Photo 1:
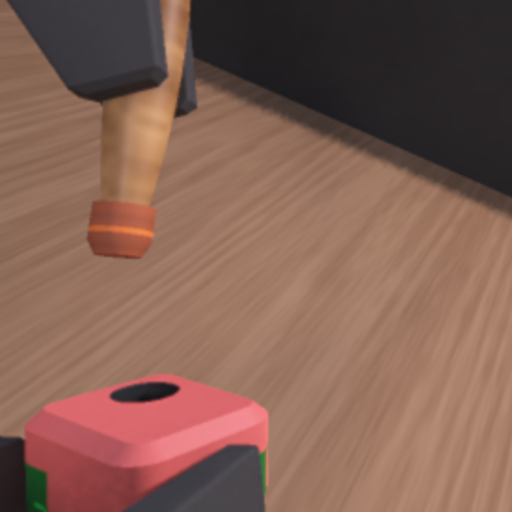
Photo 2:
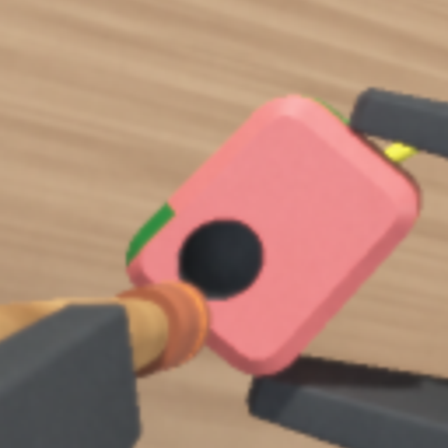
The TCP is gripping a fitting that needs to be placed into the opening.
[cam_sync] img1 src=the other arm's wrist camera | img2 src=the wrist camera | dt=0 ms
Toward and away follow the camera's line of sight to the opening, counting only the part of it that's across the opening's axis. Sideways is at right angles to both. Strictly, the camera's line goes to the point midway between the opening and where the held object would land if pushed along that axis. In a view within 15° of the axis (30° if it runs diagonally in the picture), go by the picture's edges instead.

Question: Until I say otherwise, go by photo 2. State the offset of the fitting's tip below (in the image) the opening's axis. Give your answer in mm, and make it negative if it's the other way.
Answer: +3.6

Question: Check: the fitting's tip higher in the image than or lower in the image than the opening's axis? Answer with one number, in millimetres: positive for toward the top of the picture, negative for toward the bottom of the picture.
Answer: -3.6

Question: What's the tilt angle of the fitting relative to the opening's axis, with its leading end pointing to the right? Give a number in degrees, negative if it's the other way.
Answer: +16.6

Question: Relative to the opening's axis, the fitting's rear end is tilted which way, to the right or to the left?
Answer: Left
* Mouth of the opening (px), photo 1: (145, 392)
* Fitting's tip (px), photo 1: (117, 256)
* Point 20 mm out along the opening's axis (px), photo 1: (145, 278)
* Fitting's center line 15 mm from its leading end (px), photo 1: (130, 167)
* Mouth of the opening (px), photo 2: (220, 259)
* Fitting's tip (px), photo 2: (181, 321)
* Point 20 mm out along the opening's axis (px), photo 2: (183, 281)
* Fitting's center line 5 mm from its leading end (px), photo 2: (155, 328)
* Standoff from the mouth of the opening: 23.8 mm
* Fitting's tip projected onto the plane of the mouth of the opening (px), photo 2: (226, 289)
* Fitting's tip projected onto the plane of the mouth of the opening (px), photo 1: (119, 394)
